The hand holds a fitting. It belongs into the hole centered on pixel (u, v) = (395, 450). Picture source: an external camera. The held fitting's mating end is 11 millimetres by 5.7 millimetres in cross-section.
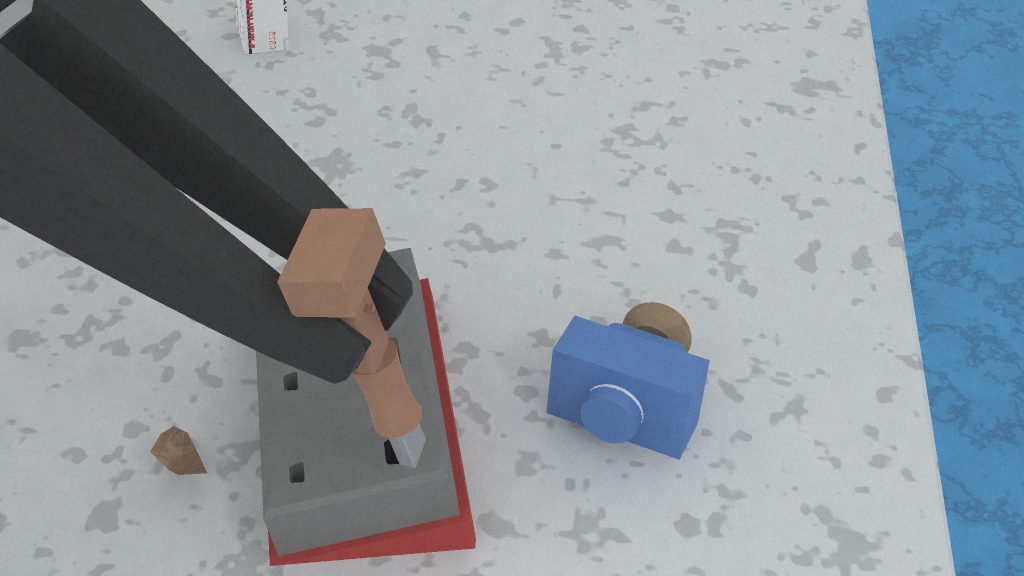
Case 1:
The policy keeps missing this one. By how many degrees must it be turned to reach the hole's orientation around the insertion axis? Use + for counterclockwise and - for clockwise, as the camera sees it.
23°
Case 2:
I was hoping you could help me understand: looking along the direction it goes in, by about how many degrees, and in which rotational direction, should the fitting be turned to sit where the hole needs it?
23° counterclockwise
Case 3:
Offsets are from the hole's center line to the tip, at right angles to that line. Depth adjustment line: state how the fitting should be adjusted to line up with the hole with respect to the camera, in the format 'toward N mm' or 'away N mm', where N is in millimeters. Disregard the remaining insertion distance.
away 12.6 mm
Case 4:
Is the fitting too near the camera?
Yes
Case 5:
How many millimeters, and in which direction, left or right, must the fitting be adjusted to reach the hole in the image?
4.4 mm, left
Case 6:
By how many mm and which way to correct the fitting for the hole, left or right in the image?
4.4 mm left
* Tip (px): (412, 453)
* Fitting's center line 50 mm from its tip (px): (362, 332)
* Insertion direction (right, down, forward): [0.16, 0.73, 0.66]
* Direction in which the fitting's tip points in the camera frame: [0.22, 0.71, 0.67]
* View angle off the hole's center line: 44°
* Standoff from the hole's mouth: 10.2 mm
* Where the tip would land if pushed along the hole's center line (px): (419, 476)
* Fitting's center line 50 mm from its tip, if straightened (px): (374, 328)
